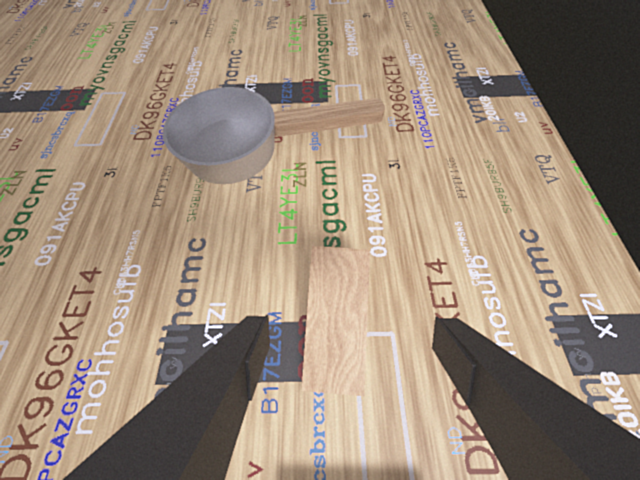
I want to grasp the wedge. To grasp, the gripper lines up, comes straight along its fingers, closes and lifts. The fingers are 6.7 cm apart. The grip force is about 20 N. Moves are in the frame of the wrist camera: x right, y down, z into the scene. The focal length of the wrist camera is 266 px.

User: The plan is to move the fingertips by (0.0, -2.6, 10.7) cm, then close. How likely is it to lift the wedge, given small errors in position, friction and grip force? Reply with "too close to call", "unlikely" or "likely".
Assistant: likely
